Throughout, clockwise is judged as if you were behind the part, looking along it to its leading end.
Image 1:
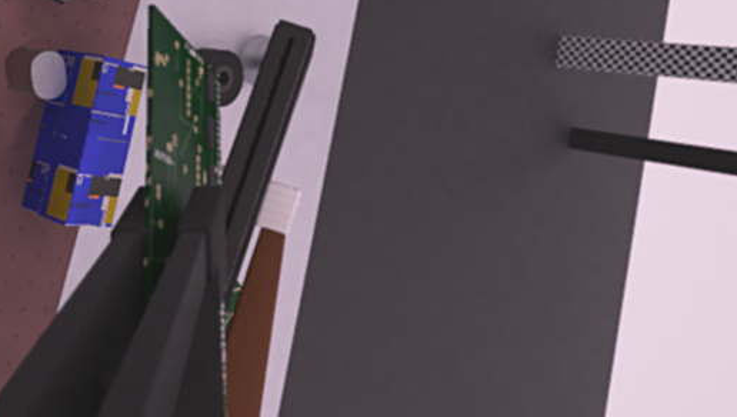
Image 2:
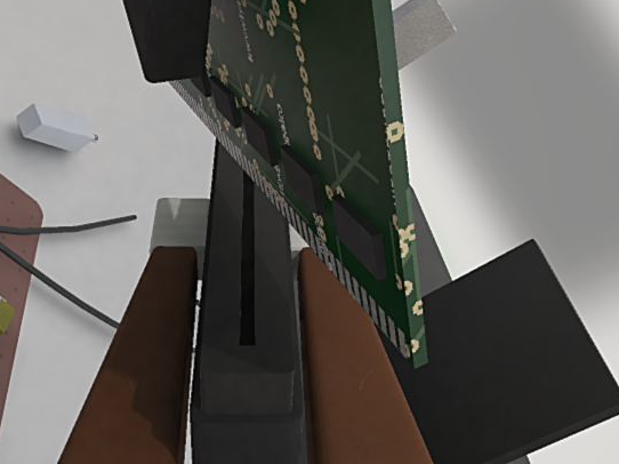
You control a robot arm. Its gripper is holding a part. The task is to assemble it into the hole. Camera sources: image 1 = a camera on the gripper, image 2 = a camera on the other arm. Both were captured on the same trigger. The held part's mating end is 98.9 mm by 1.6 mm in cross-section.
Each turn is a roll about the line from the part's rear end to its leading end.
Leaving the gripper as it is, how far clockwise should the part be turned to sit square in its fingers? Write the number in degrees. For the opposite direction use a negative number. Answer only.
3
